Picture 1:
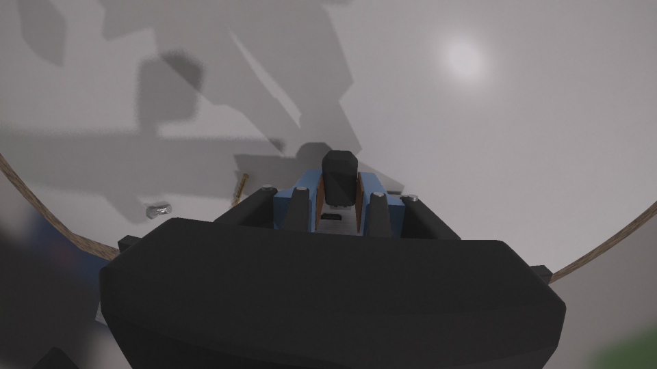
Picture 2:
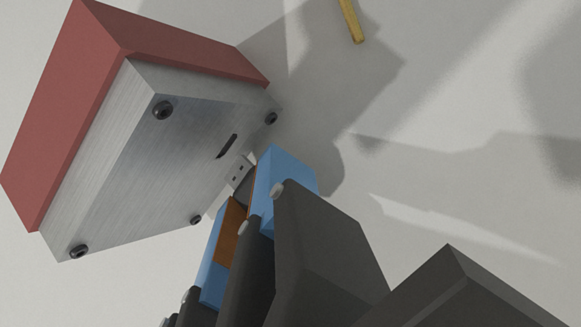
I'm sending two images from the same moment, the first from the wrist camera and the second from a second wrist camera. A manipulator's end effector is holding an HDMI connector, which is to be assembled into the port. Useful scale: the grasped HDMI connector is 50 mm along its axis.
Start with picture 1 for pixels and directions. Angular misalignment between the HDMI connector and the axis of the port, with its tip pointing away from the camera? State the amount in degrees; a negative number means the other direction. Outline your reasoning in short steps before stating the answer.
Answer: Tip at [340, 207]
30 mm back along its center line: [340, 178]
If it were straight, that would be at [343, 179]
The difference has a component of 0.0 px away from the camera
At about 1.34 px/mm, that's 0.0 / 1.34 = 0.0 mm
Its back end leans asin(0.0 / 30) = 0° that way
Answer: 0
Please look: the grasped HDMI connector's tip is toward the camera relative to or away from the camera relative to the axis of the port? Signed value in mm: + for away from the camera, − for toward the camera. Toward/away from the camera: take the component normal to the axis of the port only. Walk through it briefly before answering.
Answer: Picture 1: tip at [340, 207], port at [331, 216]
Picture 2: tip at [234, 166], port at [227, 146]
Let g be the gap along the axis, d the offset away from picture 1's camera, and s the offset to the right in picture 1
s ≈ 6.1 mm
In picture 1 it looks 6.5 mm out along the axis: 0.51 g + 0.86 d - 0.03 s = 6.5
In picture 2 it looks 8.7 mm out along the axis: 0.89 g + 0.39 d + 0.22 s = 8.7
Solving: g = 6.6 mm, d = 3.9 mm
Answer: 3.9
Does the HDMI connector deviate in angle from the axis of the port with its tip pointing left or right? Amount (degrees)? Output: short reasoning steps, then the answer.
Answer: Tip at [340, 207]
30 mm back along its center line: [340, 178]
If it were straight, that would be at [343, 179]
The difference has a component of 2.8 px left
At about 1.73 px/mm, that's 2.8 / 1.73 = 1.6 mm
Its back end leans asin(1.6 / 30) = 3° that way, so its tip points right
Answer: right, 3 degrees
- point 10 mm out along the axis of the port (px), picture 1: [331, 208]
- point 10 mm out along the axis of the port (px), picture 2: [241, 162]
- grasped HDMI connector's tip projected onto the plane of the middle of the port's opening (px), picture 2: [225, 156]
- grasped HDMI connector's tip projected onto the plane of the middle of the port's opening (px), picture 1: [340, 212]
